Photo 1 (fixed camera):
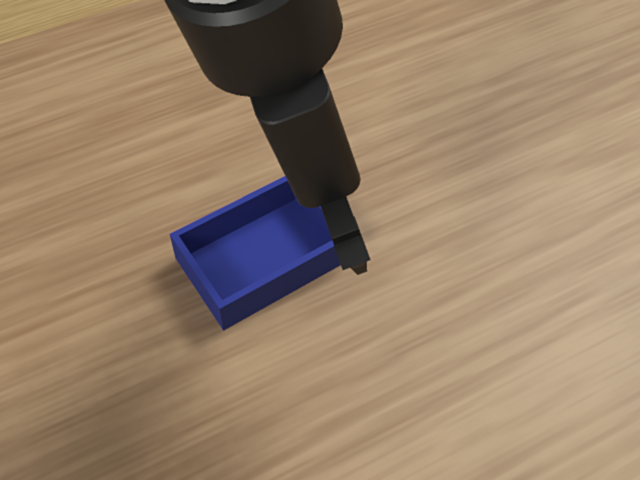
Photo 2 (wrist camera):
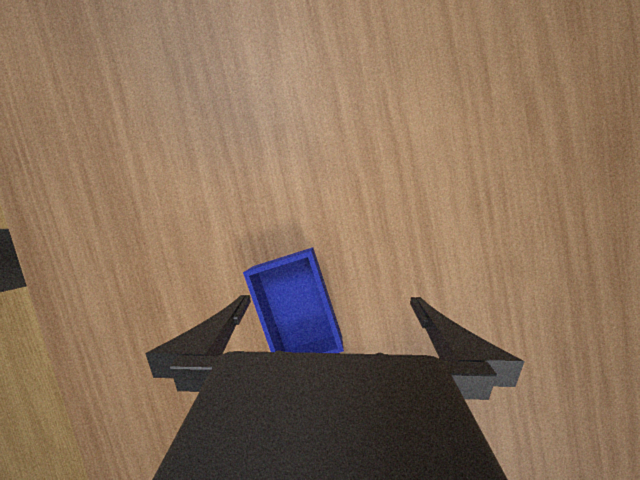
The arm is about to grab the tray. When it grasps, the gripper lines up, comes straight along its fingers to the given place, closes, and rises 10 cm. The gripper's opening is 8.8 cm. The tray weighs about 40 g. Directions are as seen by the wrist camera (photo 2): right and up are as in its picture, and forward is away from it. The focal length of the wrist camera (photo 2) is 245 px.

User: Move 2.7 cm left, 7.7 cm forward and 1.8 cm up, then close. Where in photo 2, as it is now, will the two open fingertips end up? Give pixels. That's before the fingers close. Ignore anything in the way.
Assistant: (244, 256) and (346, 256)

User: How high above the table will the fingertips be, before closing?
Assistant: 1.8 cm

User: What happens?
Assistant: It slips out as the fingers close.
